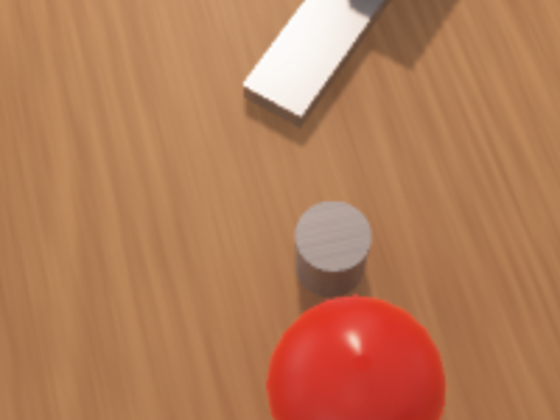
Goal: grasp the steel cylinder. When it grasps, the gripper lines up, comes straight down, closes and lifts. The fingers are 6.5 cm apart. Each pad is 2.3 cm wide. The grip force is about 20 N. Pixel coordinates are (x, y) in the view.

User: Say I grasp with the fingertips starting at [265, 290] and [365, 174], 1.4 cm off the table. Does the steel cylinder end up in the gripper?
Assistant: Yes.
